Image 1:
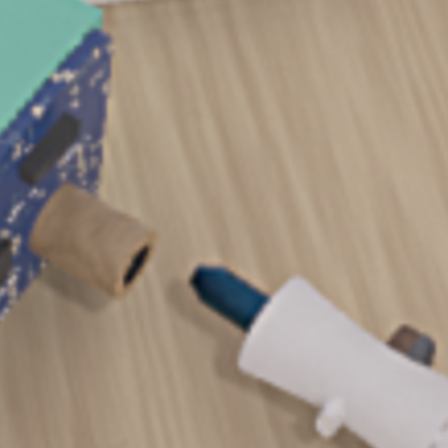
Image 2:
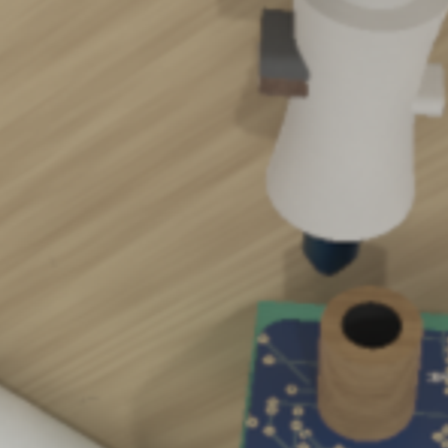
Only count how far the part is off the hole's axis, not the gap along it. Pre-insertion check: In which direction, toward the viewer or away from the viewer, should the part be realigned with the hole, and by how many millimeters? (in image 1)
Toward the viewer, 4.7 mm

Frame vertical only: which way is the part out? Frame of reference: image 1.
Toward the top

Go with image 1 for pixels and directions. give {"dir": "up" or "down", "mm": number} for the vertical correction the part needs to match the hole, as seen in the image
{"dir": "down", "mm": 3.0}

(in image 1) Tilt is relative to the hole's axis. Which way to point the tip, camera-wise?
Toward the camera.

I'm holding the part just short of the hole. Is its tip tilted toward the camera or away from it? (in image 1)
Away from the camera.

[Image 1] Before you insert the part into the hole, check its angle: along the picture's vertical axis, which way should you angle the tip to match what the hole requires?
Down
